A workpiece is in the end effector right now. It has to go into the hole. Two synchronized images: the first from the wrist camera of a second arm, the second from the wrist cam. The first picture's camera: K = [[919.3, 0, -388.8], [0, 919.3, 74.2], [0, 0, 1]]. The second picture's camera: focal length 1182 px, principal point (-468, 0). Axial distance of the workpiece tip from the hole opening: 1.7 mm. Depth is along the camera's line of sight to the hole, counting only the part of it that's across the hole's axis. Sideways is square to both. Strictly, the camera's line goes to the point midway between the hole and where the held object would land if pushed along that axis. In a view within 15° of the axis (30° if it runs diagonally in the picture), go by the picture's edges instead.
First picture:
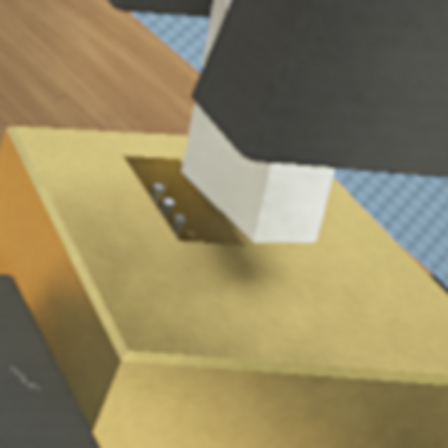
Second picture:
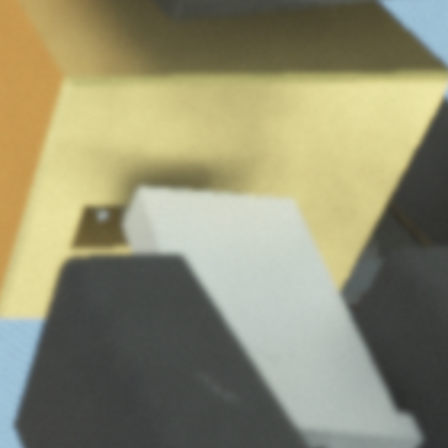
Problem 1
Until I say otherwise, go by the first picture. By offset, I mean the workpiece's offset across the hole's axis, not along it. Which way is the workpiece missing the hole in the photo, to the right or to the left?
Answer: It's missing it to the right.
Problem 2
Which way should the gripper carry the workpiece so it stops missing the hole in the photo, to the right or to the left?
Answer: It should carry it to the left.
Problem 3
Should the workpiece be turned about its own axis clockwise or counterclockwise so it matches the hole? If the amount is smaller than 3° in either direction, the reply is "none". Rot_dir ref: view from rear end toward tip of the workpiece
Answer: none
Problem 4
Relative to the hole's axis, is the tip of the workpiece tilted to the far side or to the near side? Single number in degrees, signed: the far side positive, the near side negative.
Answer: -4.1
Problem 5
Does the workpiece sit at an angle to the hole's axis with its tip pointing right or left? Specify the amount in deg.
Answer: 8.2° right
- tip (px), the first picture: (243, 206)
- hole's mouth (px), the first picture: (179, 197)
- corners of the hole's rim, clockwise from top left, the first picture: (121, 154), (179, 158), (245, 246), (179, 241)
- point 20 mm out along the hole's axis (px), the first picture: (251, 13)
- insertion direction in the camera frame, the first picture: [0.00, 0.86, 0.50]
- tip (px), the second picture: (205, 209)
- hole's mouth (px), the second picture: (149, 226)
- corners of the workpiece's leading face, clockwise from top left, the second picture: (137, 184), (292, 196), (272, 233), (122, 221)
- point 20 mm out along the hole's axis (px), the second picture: (257, 406)
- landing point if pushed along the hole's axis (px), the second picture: (196, 196)
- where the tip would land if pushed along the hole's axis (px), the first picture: (236, 221)
